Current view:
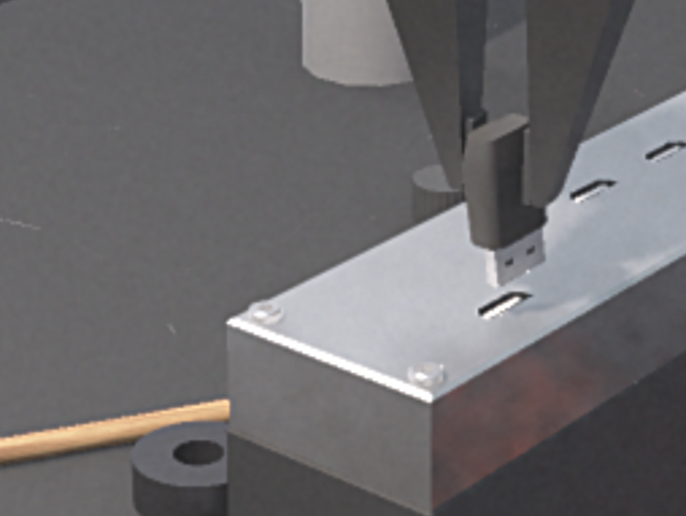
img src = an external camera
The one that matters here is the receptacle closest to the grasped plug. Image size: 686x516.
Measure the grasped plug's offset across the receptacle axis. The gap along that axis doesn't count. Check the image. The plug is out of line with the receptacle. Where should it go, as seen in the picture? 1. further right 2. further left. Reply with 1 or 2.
2
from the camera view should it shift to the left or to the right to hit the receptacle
to the left
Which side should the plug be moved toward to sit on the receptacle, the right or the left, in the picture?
left
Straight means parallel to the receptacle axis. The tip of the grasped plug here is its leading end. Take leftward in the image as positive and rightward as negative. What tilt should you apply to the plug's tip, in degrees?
6°
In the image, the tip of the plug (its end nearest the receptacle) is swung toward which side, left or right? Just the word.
right
